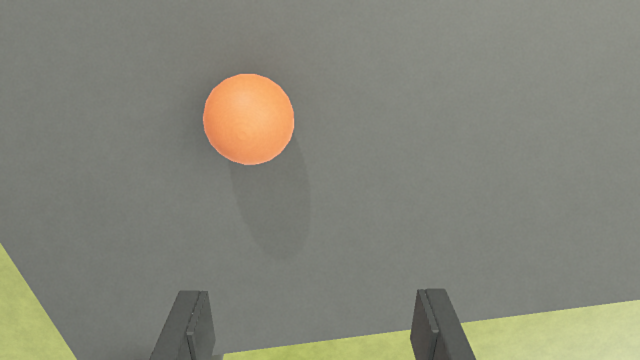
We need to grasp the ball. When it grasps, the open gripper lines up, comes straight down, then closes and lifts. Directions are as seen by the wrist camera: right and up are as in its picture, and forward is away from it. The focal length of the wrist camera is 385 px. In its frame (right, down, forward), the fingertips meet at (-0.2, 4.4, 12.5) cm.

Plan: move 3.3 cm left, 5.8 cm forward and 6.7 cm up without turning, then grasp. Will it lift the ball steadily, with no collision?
No.
